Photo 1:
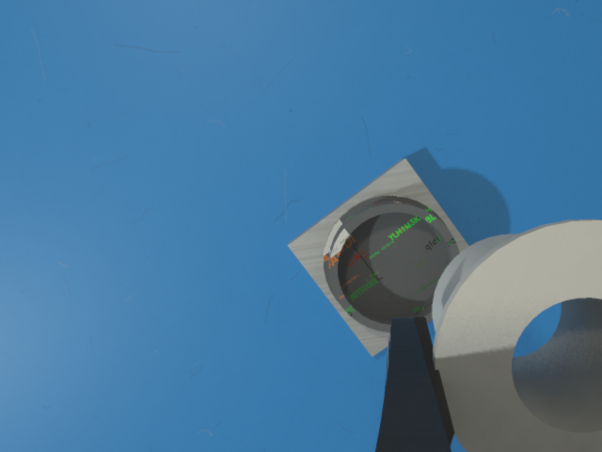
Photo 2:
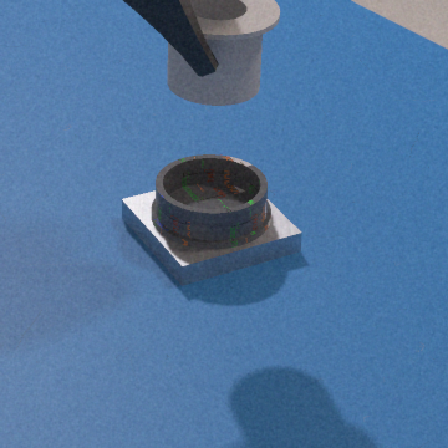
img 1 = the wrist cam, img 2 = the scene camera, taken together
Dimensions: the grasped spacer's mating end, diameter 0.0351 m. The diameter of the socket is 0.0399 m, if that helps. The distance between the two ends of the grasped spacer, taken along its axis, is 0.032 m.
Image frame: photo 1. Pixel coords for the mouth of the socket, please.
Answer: (394, 269)

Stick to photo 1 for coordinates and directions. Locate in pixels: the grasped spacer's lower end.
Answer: (509, 309)

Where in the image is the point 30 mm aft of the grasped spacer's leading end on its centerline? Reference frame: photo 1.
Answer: (576, 360)

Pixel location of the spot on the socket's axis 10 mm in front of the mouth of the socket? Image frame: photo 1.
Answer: (399, 275)

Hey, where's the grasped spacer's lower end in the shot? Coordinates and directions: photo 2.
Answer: (213, 84)

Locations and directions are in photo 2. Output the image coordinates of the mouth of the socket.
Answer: (211, 183)

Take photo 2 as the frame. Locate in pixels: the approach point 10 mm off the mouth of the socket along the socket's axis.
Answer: (212, 162)

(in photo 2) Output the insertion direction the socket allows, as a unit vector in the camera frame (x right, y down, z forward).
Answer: [-0.13, 0.81, 0.58]

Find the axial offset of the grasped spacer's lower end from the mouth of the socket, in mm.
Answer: 56.2 mm

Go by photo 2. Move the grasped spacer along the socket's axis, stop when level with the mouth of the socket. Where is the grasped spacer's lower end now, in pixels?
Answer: (212, 206)

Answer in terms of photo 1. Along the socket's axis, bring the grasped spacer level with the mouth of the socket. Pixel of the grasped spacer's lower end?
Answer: (446, 261)

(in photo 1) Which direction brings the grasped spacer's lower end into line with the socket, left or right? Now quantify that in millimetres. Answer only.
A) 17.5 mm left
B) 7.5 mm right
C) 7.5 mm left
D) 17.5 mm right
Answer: A

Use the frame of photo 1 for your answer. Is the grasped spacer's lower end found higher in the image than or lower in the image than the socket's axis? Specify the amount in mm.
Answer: Higher, 2.9 mm

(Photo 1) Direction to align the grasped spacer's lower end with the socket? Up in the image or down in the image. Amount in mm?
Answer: Down, 2.9 mm

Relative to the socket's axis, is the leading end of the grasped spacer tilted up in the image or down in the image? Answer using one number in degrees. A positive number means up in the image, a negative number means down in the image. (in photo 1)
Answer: -1
